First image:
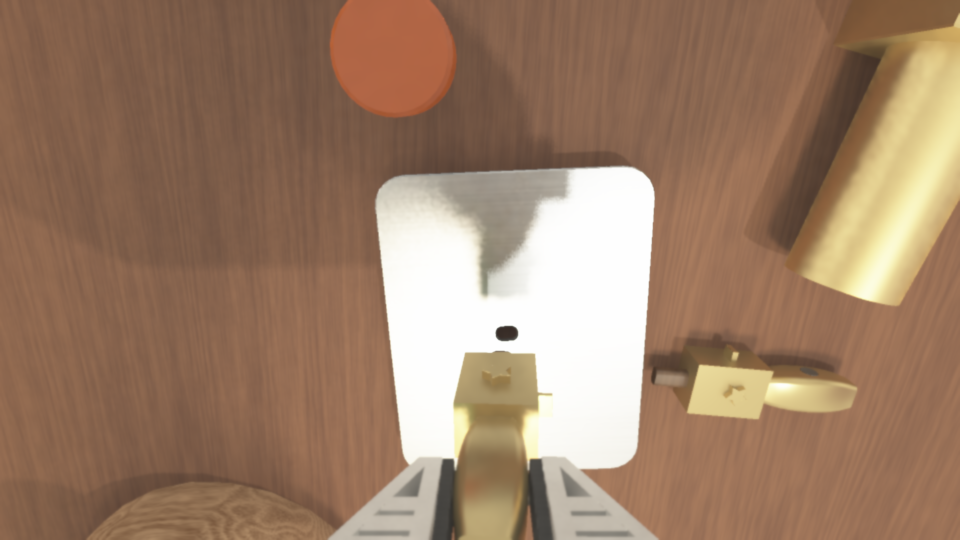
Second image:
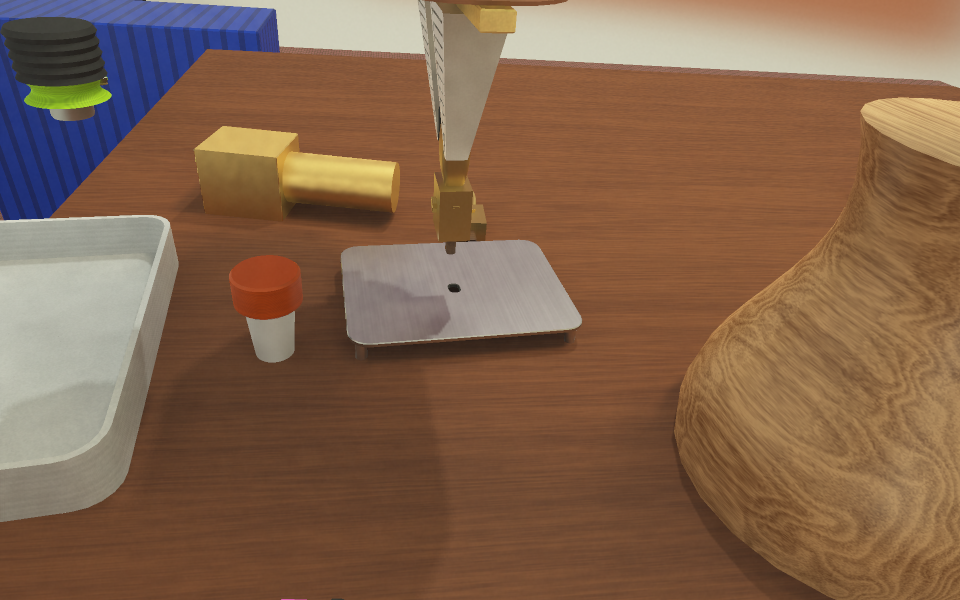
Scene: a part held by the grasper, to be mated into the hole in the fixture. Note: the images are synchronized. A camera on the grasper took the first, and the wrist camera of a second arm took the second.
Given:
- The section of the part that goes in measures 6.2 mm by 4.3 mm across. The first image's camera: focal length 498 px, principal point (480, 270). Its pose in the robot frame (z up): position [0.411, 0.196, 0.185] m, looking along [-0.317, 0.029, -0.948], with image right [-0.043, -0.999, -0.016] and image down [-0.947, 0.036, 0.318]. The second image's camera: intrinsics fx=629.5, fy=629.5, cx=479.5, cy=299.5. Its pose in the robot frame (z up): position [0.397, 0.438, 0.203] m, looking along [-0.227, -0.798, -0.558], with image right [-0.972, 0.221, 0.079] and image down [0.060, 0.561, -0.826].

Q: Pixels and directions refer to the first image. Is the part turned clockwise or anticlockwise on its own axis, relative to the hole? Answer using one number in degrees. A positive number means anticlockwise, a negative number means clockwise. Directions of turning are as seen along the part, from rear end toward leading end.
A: -2
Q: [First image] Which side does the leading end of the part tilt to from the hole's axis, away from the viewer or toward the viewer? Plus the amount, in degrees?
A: 2 degrees away
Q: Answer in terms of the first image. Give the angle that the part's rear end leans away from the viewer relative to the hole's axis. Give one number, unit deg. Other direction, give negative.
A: -2
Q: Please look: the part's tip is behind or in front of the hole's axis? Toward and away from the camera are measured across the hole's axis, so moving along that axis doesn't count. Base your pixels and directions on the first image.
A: in front
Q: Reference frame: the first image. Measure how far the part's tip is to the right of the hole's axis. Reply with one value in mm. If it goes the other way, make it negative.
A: -2
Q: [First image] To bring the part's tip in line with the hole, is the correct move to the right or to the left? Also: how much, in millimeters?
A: 2 mm right
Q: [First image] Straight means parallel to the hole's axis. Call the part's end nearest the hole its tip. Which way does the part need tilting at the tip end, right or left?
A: Left
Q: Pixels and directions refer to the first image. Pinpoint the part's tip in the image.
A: (501, 356)
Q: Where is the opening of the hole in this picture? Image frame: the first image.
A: (506, 333)
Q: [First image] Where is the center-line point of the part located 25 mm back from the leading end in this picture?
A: (497, 406)
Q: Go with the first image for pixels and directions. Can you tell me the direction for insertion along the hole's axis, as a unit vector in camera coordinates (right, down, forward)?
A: [0.02, -0.32, 0.95]
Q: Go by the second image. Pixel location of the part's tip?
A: (450, 250)
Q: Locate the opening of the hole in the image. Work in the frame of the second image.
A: (454, 288)
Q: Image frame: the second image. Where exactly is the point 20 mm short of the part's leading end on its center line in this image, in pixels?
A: (451, 212)
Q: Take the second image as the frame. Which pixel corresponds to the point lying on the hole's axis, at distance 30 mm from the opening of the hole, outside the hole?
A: (457, 232)
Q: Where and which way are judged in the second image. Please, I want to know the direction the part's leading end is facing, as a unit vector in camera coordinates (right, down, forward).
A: [-0.06, 0.79, 0.61]
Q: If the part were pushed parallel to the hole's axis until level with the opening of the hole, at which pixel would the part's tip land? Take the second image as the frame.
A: (447, 290)
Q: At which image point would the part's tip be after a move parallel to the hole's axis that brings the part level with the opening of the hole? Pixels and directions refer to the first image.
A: (499, 323)
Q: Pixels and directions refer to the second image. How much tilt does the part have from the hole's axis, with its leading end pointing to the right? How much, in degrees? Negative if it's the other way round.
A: 1
